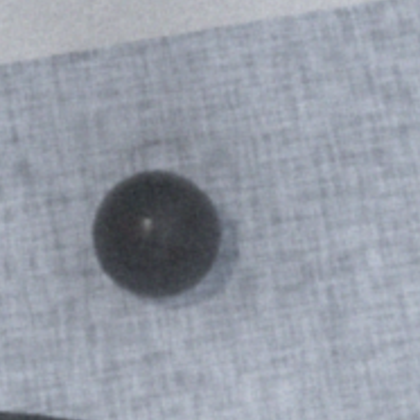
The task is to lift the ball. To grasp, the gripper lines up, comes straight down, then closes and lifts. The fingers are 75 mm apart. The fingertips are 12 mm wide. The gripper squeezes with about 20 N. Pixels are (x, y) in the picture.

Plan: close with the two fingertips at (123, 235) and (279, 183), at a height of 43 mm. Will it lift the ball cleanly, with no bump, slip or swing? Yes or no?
No
